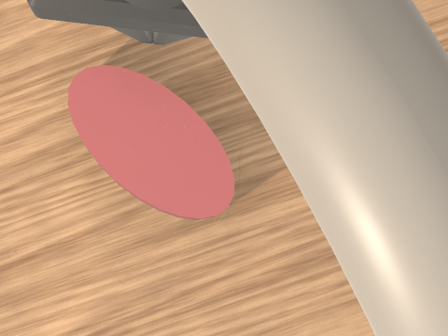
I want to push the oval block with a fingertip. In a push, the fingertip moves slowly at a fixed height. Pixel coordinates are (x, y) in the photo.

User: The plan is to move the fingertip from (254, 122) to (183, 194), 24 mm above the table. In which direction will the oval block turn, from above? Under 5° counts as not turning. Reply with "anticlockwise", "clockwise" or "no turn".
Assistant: clockwise
